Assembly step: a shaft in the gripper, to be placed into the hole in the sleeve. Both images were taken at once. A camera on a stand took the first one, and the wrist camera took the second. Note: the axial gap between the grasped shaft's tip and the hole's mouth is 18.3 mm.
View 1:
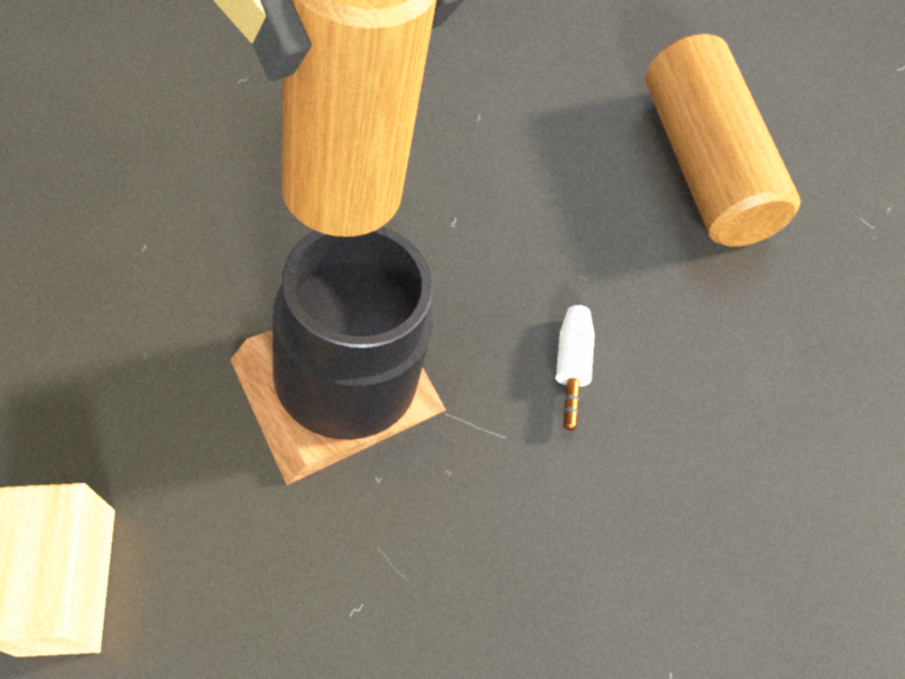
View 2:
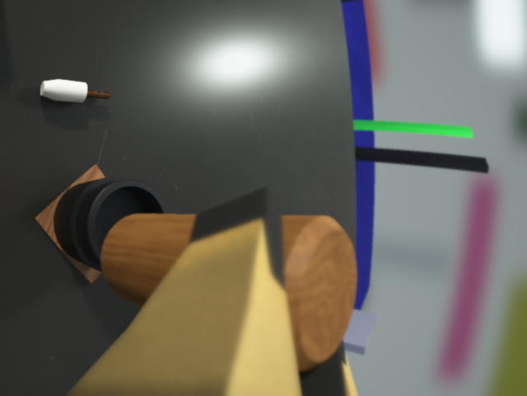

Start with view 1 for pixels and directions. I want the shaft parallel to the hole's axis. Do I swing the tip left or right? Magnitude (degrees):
0 deg
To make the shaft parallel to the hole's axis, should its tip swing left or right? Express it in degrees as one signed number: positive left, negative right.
0
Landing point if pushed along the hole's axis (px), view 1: (336, 244)
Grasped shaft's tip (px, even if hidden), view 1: (341, 193)
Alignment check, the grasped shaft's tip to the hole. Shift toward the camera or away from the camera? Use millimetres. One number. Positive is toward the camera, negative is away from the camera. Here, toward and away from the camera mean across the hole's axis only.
9
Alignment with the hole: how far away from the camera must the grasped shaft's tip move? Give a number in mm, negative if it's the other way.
-9
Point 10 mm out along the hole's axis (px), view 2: (146, 228)
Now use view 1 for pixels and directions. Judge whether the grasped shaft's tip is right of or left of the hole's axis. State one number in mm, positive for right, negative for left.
-6
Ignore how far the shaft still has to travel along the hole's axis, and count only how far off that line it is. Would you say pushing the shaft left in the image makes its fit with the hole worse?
Yes
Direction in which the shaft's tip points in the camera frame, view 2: [-0.80, 0.03, 0.61]
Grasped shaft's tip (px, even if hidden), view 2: (137, 257)
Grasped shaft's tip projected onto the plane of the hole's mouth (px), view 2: (112, 250)
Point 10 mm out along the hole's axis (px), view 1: (361, 255)
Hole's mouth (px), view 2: (132, 227)
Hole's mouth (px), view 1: (358, 281)
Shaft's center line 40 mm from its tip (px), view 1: (354, 52)
